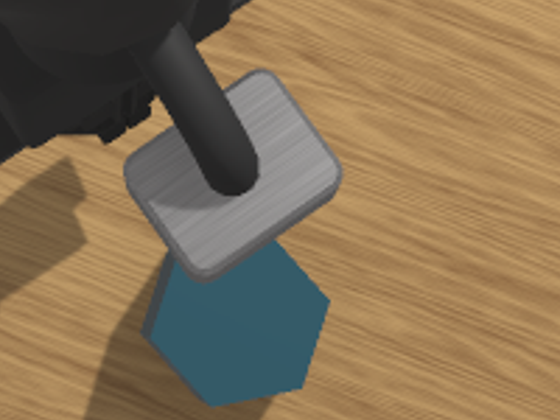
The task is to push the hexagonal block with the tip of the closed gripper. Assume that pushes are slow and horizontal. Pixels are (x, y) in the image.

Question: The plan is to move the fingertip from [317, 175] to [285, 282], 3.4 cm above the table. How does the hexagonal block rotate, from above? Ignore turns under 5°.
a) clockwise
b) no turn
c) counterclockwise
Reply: a
